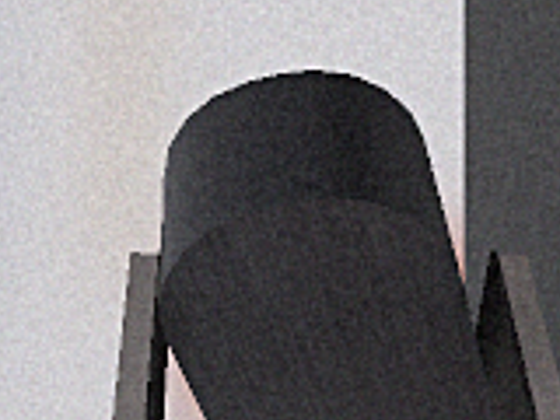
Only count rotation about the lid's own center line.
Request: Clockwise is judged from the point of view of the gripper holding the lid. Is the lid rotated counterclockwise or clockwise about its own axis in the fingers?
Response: counterclockwise
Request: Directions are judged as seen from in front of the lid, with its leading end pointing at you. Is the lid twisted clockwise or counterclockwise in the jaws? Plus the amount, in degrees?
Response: 17° clockwise
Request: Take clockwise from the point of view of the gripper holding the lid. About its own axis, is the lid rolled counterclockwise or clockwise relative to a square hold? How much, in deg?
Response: 17° counterclockwise
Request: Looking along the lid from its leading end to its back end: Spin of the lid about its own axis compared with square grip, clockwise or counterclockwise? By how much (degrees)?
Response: 17° clockwise
